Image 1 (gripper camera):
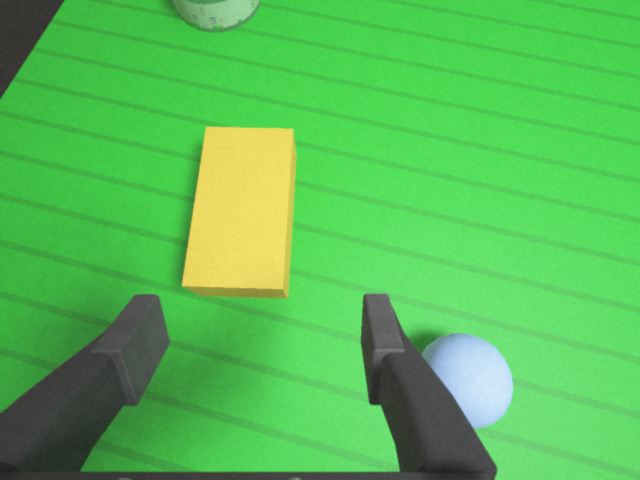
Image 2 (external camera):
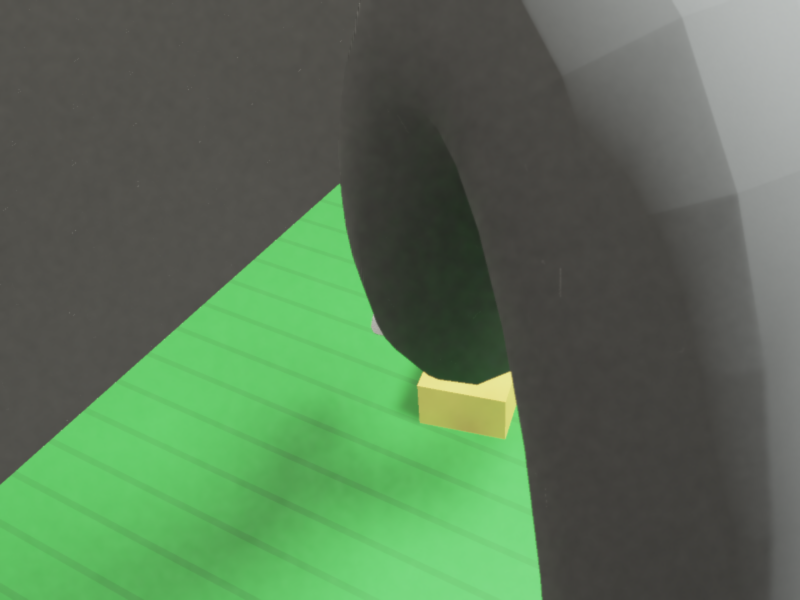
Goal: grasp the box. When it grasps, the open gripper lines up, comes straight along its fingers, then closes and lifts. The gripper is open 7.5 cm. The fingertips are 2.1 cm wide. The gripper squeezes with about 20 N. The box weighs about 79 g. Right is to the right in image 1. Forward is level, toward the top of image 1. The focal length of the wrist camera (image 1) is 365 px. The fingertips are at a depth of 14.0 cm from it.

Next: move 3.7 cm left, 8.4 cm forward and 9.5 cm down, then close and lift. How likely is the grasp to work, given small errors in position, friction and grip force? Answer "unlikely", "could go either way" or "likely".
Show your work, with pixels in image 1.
Open fingertips: (184, 212) and (291, 212)
Their height above the table: 3.7 cm
Way in: clear.
The fingers overlap it by 1.3 cm from their tips.
Width at the pads: 6.6 cm
Once gripped, the pads press on it head-on.
Weight: about 79 g
Center of mass: (246, 212)
The pads can hold that.
Answer: likely

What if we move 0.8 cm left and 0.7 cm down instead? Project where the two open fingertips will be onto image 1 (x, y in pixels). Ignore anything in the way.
(153, 321) and (340, 320)

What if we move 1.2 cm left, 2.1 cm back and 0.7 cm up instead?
(115, 378) and (330, 378)

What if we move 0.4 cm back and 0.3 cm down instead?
(166, 329) and (361, 329)

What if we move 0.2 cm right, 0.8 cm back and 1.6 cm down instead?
(184, 342) and (364, 341)

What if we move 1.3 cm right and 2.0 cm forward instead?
(204, 268) and (392, 267)

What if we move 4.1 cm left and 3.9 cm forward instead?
(79, 223) and (258, 223)

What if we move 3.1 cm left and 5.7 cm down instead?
(151, 331) and (292, 330)

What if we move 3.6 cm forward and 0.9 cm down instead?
(184, 238) and (356, 237)
